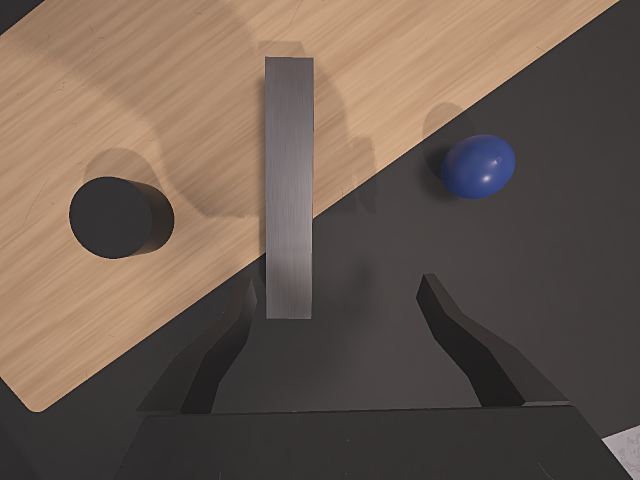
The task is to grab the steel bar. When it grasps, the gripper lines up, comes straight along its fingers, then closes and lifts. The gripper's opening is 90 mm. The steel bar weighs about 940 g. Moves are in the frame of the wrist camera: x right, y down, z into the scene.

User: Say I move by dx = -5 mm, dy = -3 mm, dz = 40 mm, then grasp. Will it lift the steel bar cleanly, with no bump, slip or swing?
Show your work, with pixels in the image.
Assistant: Open fingertips: (262, 274) and (388, 272)
Their height above the table: 12 mm
Way in: clear.
The fingers overlap it by 19 mm from their tips.
Width at the pads: 33 mm
Once gripped, the pads press on it about 5° from head-on.
Weight: about 940 g
Center of mass: (291, 195)
That's more twist than the pads can resist.
Answer: No.
